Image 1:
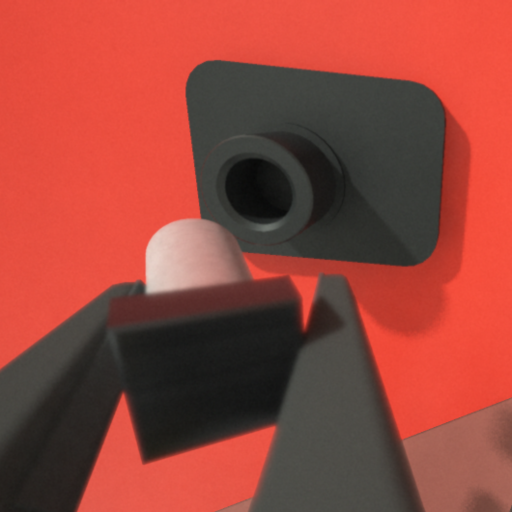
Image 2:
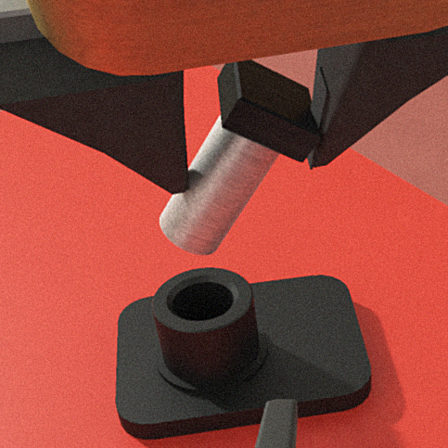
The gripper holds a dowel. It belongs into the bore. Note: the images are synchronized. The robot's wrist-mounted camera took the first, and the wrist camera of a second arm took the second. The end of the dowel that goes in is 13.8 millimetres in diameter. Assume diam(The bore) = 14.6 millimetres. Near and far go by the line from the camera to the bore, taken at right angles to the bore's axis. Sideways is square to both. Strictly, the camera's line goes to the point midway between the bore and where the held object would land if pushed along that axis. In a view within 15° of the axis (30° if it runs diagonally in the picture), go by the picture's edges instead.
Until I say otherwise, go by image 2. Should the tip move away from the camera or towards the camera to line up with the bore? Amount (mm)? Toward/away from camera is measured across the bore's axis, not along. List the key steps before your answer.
Image 2: tip at (189, 232), bore at (202, 297)
Image 1: tip at (195, 256), bore at (256, 193)
Let g be the gap along the axis, d the offset away from image 2's camera, and s the offset to the right in image 2
s ≈ -0.3 mm
In image 2 it looks 14.2 mm out along the axis: 0.78 g + 0.63 d = 14.2
In image 1 it looks 6.4 mm across the axis (down is positive): -0.93 d + 0.36 s = 6.4
Solving: g = 23.9 mm, d = -7.0 mm
=> away, 7.0 mm
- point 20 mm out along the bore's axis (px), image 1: (203, 212)
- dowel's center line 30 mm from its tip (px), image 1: (216, 345)
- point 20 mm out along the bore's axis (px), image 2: (190, 228)
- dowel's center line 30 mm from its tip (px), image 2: (256, 124)
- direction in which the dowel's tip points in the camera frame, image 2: [-0.54, 0.65, 0.53]
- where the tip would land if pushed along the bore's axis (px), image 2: (204, 316)
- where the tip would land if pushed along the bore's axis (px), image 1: (259, 224)
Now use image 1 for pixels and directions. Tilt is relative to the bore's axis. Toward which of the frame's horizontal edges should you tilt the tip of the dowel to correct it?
Toward the bottom edge
